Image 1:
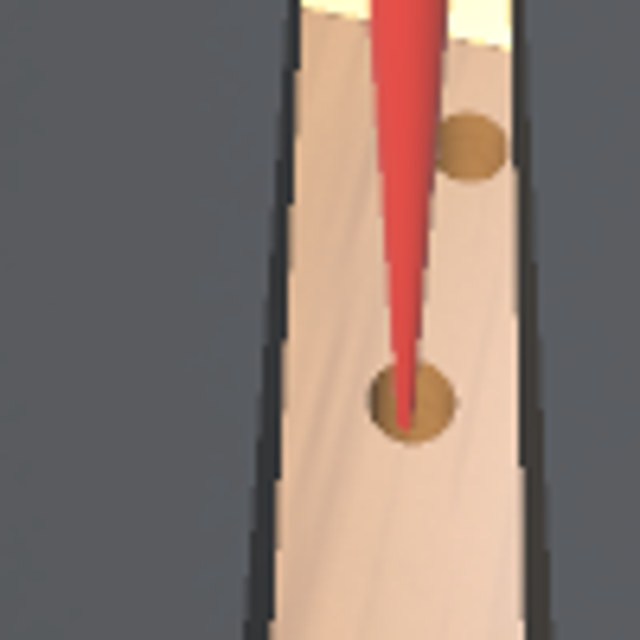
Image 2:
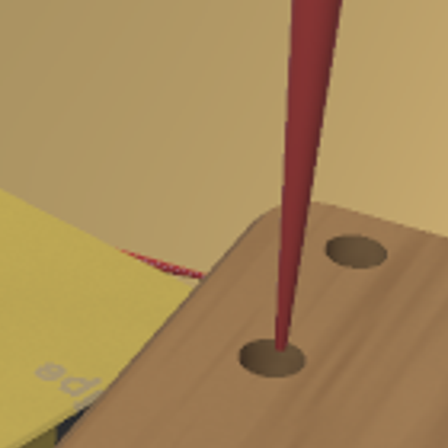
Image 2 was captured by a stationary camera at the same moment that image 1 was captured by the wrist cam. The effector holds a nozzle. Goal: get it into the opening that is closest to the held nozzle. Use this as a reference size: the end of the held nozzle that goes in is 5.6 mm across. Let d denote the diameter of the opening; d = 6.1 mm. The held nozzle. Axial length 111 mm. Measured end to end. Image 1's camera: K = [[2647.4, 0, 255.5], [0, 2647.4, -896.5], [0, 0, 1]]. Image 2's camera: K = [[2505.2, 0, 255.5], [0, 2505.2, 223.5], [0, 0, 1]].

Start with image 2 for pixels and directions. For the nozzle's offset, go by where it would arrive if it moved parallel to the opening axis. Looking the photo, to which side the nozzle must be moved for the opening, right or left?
Left

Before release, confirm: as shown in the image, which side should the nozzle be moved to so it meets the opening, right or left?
Left

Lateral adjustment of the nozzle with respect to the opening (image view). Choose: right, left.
Left

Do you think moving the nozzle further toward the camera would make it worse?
No

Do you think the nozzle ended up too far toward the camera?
No

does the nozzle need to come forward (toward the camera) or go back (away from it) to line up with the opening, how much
forward, 2 mm
